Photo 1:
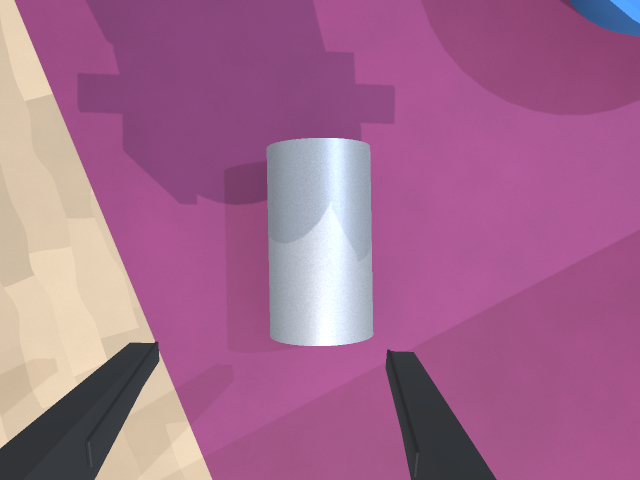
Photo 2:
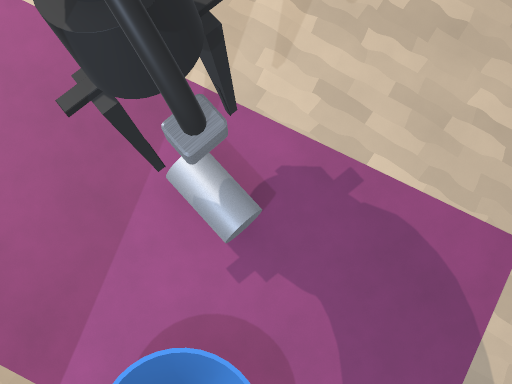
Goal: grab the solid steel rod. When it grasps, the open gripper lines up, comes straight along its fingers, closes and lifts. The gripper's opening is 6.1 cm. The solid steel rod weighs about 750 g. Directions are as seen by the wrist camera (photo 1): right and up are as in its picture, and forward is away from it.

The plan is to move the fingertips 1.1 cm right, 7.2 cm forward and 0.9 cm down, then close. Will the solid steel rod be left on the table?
Yes

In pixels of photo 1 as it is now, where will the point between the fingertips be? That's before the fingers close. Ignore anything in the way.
(315, 334)

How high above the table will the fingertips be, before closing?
0.9 cm

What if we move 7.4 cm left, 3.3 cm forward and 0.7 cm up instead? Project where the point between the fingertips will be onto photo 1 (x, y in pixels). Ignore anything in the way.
(63, 311)

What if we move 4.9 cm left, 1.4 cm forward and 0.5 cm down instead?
(114, 361)

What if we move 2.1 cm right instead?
(350, 355)

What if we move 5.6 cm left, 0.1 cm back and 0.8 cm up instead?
(63, 327)

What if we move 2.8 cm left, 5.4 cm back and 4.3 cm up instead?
(53, 163)

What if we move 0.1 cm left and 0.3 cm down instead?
(270, 365)

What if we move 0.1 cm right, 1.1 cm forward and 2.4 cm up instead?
(280, 262)
